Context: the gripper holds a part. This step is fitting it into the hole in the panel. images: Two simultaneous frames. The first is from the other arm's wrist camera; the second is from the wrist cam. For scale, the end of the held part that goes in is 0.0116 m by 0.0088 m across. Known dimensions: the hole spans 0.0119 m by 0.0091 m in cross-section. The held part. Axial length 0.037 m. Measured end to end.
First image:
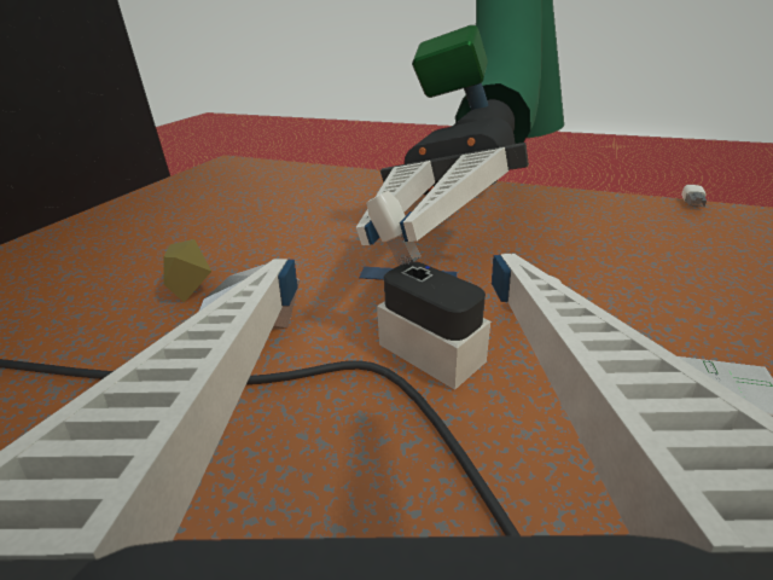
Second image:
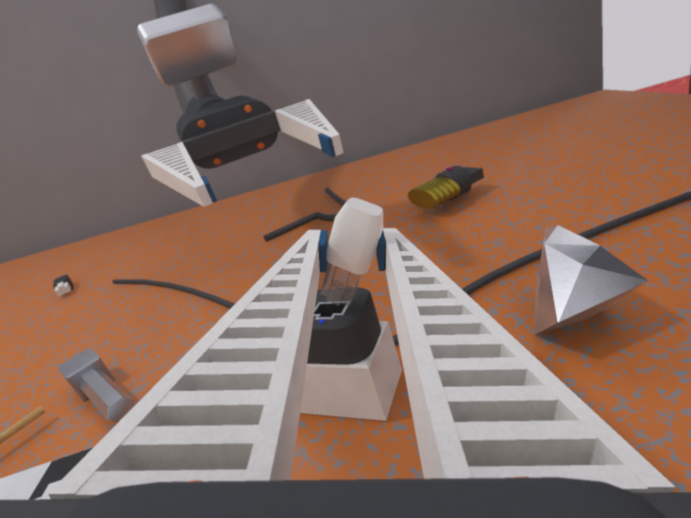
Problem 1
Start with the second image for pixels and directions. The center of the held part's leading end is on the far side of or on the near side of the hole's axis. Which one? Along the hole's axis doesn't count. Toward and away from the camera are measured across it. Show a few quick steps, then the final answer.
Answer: The second image: lower end at (337, 295), hole at (330, 308)
The first image: lower end at (410, 261), hole at (417, 274)
Let g be the gap along the axis, d the offset away from the second image's camera, and s the offset to the right in the second image
s ≈ 4.0 mm
In the second image it looks 3.5 mm out along the axis: 0.87 g + 0.5 d - 0.01 s = 3.5
In the first image it looks 6.4 mm out along the axis: 0.86 g - 0.5 d + 0.08 s = 6.4
Solving: g = 5.6 mm, d = -2.6 mm
So: near side

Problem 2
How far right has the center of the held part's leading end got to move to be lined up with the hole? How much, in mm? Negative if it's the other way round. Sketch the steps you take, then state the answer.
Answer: Lower end at (337, 295), hole at (330, 308)
Gap along the axis ≈ 5.6 mm
Pushed straight in, it lands at (341, 308)
Its miss has a component of 10.5 px right
Scale that way ≈ 2.66 px/mm
Offset = 10.5 / 2.66 = 3.9 mm
So: -3.9

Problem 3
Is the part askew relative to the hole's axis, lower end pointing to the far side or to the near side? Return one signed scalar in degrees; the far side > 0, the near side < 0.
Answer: 13
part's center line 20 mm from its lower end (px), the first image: (392, 226)
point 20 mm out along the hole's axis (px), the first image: (417, 238)
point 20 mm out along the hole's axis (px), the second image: (314, 262)
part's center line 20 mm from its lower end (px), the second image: (351, 250)
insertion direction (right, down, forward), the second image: [0.27, 0.87, 0.41]
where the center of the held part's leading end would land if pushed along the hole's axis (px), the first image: (410, 271)
